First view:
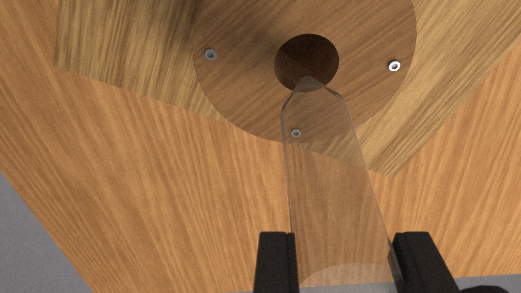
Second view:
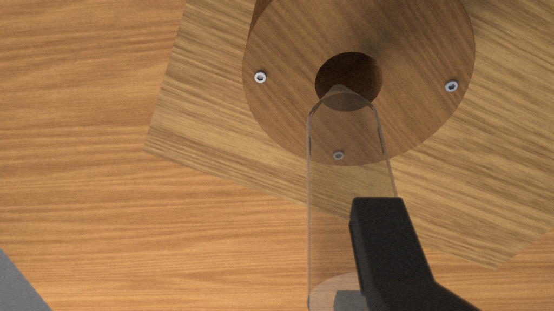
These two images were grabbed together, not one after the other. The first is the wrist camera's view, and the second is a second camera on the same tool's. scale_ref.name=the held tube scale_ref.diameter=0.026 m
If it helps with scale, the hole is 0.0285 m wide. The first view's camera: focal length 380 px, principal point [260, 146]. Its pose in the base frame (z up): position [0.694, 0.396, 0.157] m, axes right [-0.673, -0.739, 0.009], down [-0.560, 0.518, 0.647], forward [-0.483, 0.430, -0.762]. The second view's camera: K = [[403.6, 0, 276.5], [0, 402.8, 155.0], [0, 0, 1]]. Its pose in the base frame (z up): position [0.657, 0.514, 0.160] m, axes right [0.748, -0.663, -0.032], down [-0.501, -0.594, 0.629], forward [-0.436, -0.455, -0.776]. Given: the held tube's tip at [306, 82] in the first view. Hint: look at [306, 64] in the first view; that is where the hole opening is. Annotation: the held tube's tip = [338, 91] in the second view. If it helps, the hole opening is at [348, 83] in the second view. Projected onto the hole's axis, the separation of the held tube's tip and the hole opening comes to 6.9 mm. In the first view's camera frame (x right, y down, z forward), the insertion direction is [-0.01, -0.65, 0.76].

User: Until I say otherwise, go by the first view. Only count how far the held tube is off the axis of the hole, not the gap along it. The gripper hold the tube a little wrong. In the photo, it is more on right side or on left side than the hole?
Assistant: Left side

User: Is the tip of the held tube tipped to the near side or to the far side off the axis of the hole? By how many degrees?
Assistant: Near side, 1°

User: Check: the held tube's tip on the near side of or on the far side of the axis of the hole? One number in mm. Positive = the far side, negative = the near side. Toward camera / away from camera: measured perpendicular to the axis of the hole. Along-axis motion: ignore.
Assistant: 4.7
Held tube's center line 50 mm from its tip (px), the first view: [323, 163]
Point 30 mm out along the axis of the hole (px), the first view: [314, 103]
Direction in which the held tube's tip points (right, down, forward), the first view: [-0.02, -0.66, 0.75]
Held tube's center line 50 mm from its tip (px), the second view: [348, 173]
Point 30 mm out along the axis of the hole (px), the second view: [357, 123]
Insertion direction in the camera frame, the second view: [0.03, -0.63, 0.78]
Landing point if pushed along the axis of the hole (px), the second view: [337, 82]
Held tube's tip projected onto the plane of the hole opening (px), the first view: [305, 74]

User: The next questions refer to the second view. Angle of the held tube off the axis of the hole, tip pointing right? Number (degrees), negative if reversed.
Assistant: 1

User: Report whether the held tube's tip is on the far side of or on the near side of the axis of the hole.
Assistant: Near side

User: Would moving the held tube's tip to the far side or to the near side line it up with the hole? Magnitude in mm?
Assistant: Far side, 1.4 mm
